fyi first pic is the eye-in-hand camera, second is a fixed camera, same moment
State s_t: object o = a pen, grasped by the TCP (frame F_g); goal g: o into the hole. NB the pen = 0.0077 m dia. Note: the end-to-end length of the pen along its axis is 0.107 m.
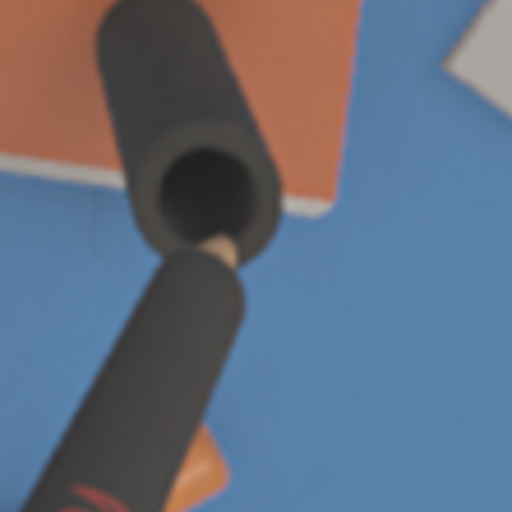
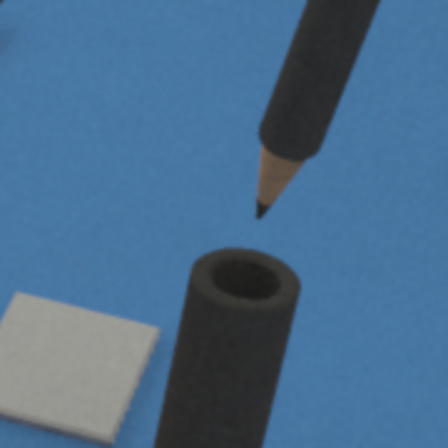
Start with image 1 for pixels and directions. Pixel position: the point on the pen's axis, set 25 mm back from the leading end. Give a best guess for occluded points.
(175, 344)
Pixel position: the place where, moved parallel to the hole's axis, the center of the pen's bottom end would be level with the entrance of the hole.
(214, 201)
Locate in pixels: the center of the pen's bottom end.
(227, 237)
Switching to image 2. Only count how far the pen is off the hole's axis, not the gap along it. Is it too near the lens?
No
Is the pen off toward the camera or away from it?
away
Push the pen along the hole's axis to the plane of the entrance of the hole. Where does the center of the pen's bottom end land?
(245, 274)
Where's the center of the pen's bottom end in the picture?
(258, 217)
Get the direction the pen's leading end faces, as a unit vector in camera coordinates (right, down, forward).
[-0.05, 0.54, 0.84]
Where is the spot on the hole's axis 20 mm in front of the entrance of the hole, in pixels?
(277, 140)
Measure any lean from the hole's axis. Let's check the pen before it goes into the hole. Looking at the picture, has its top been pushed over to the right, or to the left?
Right
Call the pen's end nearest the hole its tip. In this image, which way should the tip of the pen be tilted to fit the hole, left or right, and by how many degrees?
Right, 6 degrees
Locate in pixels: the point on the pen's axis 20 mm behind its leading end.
(301, 108)
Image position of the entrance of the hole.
(246, 277)
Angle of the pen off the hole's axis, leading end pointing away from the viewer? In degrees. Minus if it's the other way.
15
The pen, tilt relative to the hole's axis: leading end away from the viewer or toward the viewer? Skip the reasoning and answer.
away
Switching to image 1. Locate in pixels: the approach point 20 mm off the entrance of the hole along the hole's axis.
(238, 290)
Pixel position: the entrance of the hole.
(207, 199)
